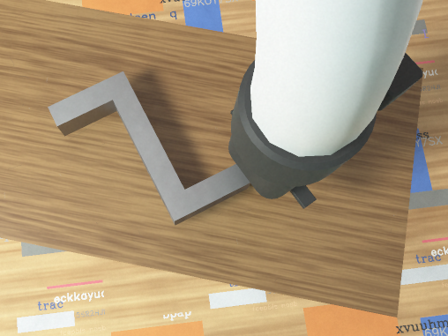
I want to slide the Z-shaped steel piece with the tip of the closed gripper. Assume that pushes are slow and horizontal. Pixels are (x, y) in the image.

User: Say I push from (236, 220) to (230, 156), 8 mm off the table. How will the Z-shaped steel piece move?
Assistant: It slides, and turns counterclockwise by about 20° (seen from above).

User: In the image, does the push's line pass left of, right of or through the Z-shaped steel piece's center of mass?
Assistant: Right of it

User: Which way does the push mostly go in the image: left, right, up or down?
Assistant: up
